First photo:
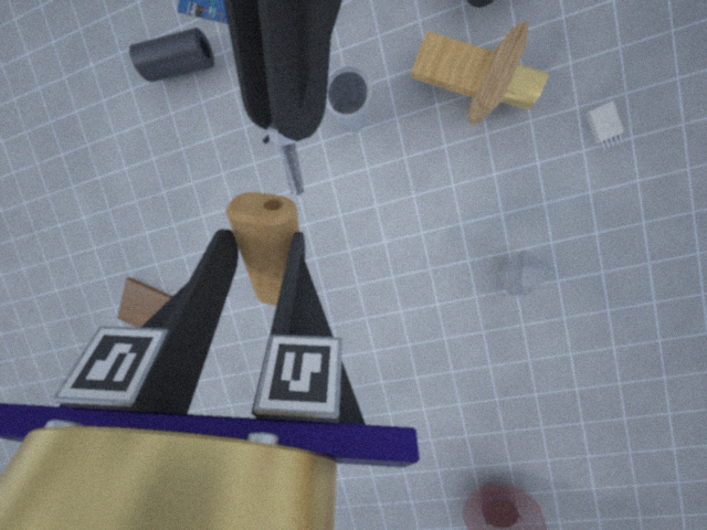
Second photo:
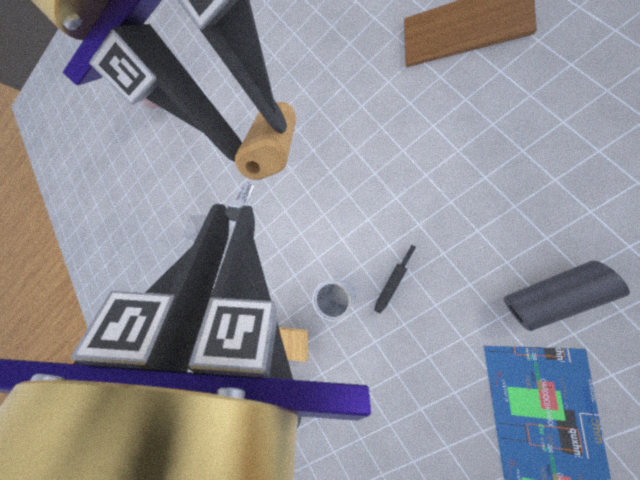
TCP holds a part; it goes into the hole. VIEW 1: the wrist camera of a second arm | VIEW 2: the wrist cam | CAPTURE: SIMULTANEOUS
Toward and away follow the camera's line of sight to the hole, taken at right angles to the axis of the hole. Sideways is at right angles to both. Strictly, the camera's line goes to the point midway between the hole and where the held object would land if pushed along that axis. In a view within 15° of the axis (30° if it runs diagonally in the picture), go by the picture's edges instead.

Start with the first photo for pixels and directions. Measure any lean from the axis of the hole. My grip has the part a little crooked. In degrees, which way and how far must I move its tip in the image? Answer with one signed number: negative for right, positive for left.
5°

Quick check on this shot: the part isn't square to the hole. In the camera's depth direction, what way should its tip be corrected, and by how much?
Toward the camera, 4°

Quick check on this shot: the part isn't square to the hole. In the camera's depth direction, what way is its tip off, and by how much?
Away from the camera, 4°

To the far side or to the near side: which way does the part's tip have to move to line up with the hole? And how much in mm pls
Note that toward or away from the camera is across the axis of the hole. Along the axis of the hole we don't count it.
near side, 3.8 mm

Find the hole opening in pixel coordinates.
x=273, y=204

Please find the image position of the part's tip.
x=297, y=191

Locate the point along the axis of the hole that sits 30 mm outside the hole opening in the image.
x=254, y=107

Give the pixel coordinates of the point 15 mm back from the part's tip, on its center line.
x=288, y=151

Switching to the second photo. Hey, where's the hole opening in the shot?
x=252, y=167

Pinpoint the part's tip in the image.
x=249, y=186

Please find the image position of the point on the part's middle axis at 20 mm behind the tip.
x=237, y=209

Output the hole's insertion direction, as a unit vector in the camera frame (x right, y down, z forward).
[0.06, -0.71, 0.70]

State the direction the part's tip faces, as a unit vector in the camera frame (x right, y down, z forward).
[0.05, -0.62, 0.78]

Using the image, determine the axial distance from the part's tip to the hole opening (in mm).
1.3 mm

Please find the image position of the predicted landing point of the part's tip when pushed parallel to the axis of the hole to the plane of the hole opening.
x=249, y=185

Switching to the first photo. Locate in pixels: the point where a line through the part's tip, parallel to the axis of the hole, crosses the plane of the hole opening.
x=298, y=195

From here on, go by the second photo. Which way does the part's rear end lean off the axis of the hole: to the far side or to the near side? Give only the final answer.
near side

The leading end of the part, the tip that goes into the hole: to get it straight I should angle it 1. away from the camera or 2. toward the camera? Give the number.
2
